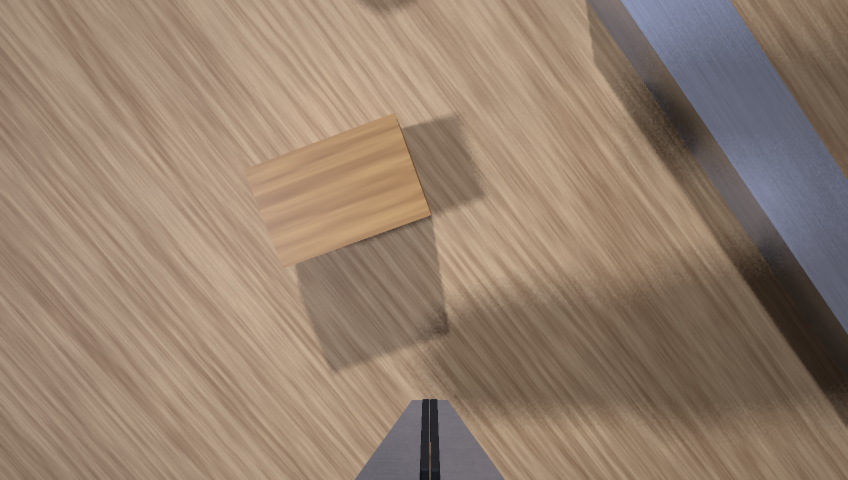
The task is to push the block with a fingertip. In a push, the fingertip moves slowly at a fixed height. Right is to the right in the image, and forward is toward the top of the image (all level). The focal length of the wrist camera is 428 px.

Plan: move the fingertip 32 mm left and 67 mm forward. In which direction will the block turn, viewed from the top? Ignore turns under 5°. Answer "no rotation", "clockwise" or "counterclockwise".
clockwise
